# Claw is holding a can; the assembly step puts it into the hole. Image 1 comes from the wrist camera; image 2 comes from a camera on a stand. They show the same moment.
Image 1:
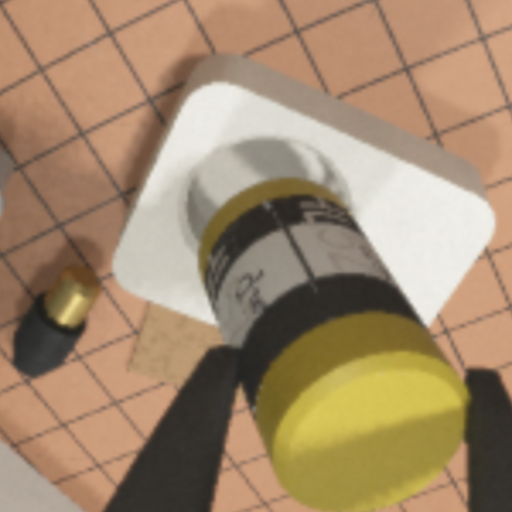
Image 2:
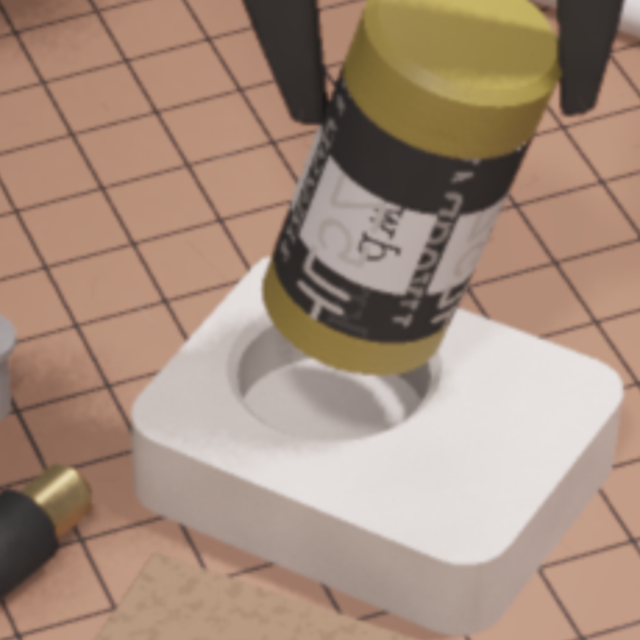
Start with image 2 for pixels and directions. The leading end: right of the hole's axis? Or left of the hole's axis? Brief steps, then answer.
Leading end at (350, 315), hole at (333, 366)
Gap along the axis ≈ 13.7 mm
Pushed straight in, it lands at (347, 369)
Its miss has a component of 13.6 px right
Scale that way ≈ 5.23 px/mm
Offset = 13.6 / 5.23 = 2.6 mm
Answer: right
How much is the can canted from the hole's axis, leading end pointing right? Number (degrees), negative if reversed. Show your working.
Leading end at (350, 315)
50 mm back along its center line: (434, 108)
If it were straight, that would be at (360, 101)
The difference has a component of 75.0 px right
At about 5.71 px/mm, that's 75.0 / 5.71 = 13.1 mm
Its tail end leans asin(13.1 / 50) = 15° that way, so its leading end points left
Answer: -15
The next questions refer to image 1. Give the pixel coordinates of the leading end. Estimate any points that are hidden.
(275, 246)
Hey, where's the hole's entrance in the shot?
(265, 213)
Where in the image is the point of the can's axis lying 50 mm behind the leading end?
(345, 382)
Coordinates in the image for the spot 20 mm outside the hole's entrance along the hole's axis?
(263, 260)
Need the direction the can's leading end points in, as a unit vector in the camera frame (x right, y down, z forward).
[-0.36, -0.60, 0.72]
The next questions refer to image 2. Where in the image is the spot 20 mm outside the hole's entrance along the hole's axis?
(337, 287)
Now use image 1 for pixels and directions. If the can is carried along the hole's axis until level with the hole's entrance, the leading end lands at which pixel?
(276, 215)
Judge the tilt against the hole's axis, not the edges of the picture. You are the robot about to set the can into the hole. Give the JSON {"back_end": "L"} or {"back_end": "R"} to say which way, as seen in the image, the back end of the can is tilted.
{"back_end": "R"}
